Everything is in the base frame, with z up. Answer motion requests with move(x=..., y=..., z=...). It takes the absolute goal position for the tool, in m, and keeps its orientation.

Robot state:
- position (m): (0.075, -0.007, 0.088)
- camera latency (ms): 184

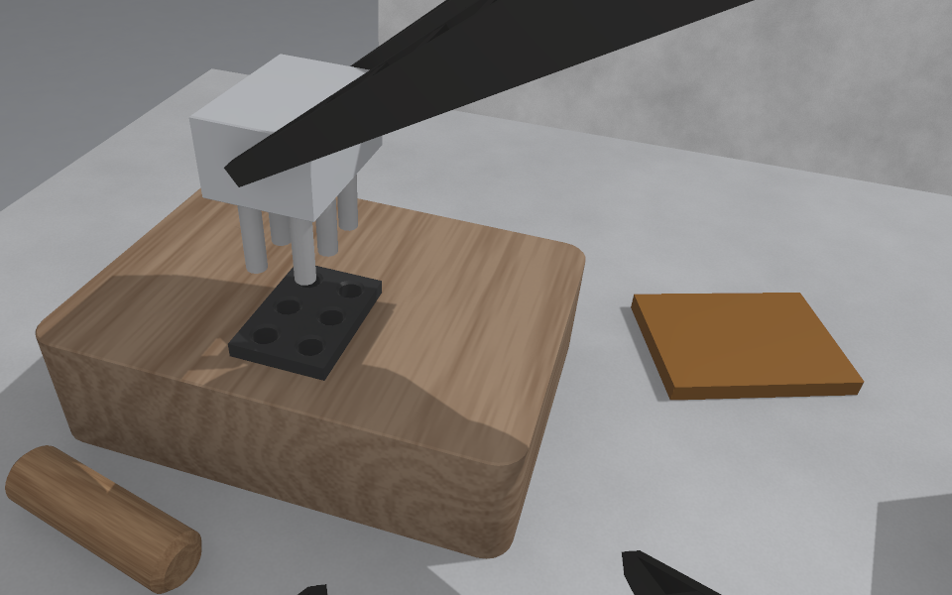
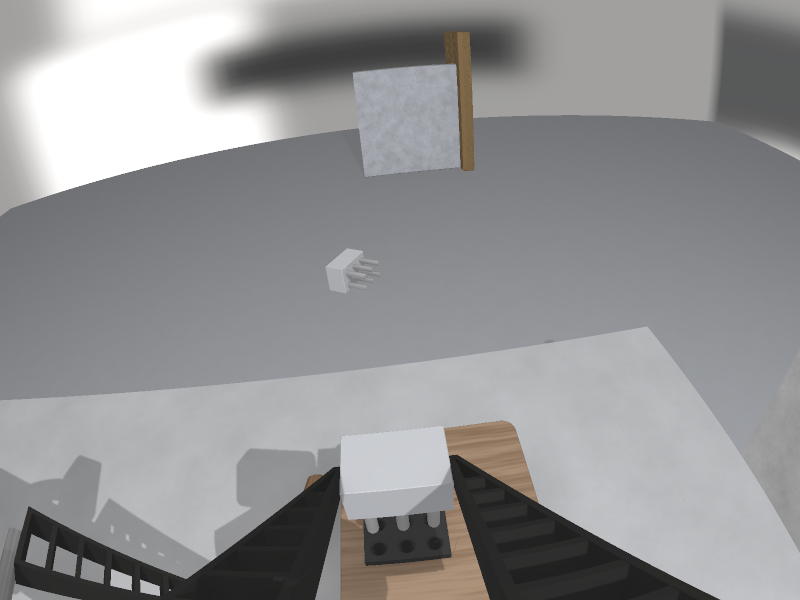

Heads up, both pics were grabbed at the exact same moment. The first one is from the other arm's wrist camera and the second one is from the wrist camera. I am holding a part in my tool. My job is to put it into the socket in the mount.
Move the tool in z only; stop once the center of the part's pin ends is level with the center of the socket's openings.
move(x=0.075, y=-0.007, z=0.068)

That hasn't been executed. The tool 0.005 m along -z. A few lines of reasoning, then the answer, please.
Now at (0.075, -0.007, 0.088)
Move by (0.000, 0.000, -0.005)
x: 0.075 + 0.000 = 0.075
y: -0.007 + 0.000 = -0.007
z: 0.088 - 0.005 = 0.083
=> move(x=0.075, y=-0.007, z=0.083)
